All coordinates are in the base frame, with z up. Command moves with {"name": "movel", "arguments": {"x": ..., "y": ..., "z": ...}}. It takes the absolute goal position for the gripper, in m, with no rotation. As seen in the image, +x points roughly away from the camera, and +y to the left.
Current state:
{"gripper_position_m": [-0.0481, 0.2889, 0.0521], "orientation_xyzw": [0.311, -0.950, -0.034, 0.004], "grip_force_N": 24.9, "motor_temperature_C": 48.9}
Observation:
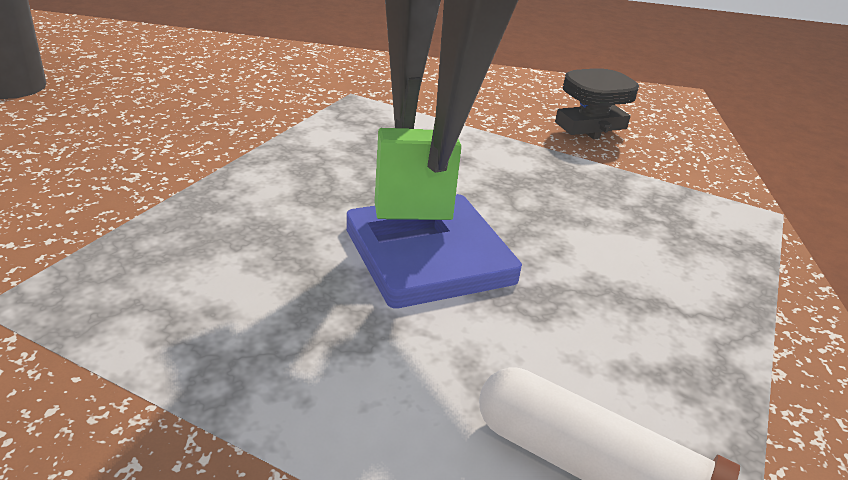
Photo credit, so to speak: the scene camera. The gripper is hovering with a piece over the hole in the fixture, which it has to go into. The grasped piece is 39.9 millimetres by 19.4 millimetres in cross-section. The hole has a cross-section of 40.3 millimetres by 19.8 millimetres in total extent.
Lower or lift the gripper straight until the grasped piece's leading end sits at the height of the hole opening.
{"name": "movel", "arguments": {"x": -0.0481, "y": 0.2889, "z": 0.0436}}

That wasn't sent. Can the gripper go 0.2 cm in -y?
{"name": "movel", "arguments": {"x": -0.0481, "y": 0.2869, "z": 0.0521}}
